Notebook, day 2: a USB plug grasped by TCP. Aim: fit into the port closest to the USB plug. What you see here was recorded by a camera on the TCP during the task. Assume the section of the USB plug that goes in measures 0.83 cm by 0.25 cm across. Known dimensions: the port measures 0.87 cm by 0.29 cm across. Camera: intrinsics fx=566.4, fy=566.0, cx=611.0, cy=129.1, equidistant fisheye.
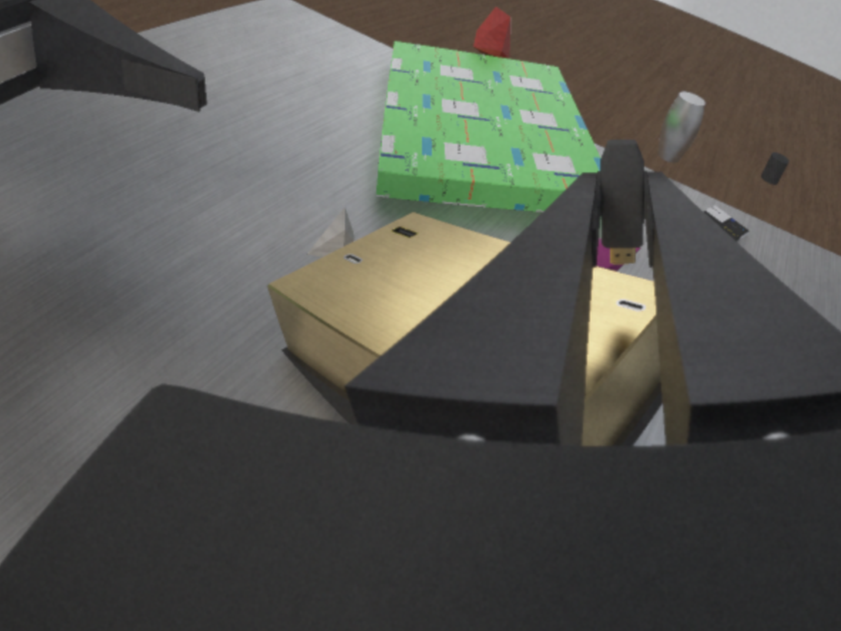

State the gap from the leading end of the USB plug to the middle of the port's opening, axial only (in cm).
1.40 cm
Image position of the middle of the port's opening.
[630, 305]
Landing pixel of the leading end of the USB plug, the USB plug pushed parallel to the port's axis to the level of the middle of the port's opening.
[623, 298]
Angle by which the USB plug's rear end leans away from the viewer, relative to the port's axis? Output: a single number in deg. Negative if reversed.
0.0
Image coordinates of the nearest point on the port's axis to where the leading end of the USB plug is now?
[630, 268]
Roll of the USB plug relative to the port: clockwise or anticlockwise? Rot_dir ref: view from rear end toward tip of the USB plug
Anticlockwise
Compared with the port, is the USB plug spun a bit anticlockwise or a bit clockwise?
anticlockwise
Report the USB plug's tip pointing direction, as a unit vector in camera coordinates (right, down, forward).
[0.02, 0.96, 0.28]
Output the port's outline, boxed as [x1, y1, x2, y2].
[618, 300, 643, 309]
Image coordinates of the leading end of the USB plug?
[622, 262]
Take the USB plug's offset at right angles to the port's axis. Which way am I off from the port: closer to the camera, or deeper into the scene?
Deeper into the scene.
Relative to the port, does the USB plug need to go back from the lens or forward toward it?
Forward toward the lens, 4.1 mm.
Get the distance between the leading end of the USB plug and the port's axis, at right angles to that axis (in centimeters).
0.47 cm
